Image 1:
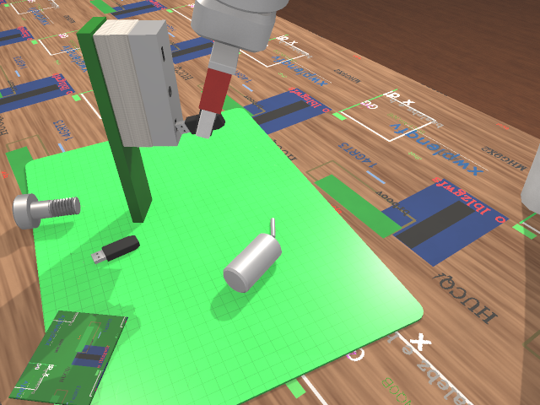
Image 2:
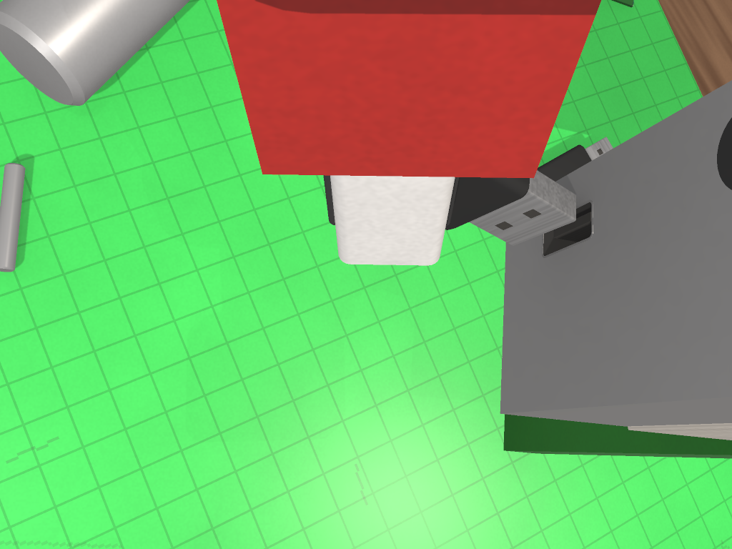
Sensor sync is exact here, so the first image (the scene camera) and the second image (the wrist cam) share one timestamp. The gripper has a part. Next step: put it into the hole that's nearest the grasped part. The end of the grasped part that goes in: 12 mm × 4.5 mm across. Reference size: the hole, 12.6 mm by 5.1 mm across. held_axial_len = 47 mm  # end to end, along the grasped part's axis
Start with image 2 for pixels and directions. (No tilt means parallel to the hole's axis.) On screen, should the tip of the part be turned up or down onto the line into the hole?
up

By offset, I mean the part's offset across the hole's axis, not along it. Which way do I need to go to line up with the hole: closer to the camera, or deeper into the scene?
Closer to the camera.

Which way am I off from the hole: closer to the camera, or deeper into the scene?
Deeper into the scene.

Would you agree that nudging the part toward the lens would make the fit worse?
No

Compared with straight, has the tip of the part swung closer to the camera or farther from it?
farther

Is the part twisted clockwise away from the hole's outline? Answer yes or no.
No

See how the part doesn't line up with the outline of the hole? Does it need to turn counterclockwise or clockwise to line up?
clockwise

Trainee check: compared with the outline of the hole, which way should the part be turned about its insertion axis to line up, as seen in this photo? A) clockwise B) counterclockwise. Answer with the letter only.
A

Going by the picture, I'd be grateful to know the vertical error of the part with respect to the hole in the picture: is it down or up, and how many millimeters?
Up, 0.7 mm
